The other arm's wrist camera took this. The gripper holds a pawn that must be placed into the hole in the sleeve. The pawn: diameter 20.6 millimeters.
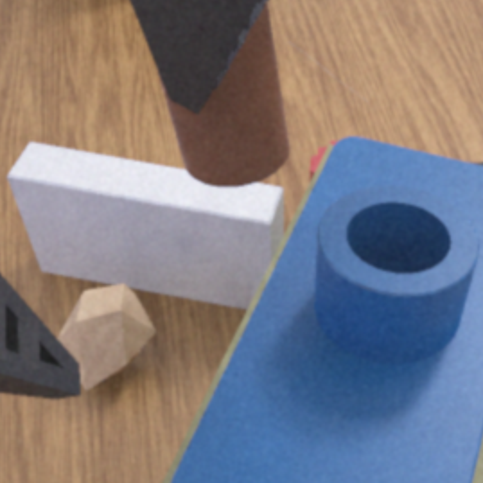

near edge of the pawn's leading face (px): [232, 187]
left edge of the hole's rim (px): [346, 233]
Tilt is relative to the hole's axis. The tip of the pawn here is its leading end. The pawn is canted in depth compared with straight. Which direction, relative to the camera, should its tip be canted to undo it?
Away from the camera
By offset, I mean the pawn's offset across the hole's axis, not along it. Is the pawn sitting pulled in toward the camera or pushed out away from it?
Pushed out away from the camera, 8.5 mm.
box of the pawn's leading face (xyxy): [187, 128, 287, 187]
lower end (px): [237, 157]
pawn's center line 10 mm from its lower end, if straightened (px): [234, 106]
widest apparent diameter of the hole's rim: 106 px
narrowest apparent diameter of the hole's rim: 71 px
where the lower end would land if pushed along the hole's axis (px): [240, 198]
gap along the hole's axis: 9.1 mm
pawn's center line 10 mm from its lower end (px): [226, 104]
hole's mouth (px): [398, 236]
